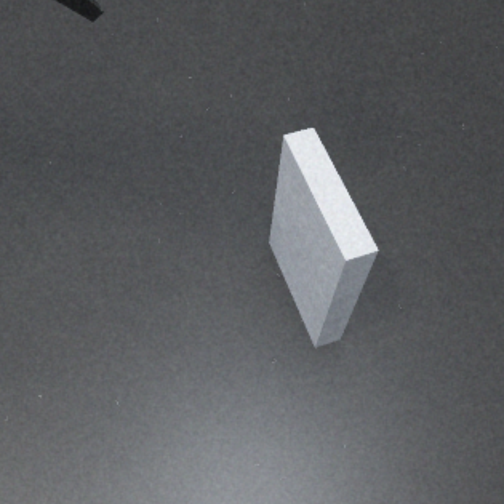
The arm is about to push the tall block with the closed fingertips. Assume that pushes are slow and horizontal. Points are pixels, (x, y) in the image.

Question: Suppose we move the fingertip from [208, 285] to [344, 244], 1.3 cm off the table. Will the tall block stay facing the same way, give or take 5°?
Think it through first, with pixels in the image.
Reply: In the image, it goes mostly right.
The center of mass is at [314, 245]. Projected to the push's height, it's at [306, 278].
The push's line passes above the center of mass.
Pushing right, above the center of mass, turns it clockwise.
Answer: No.
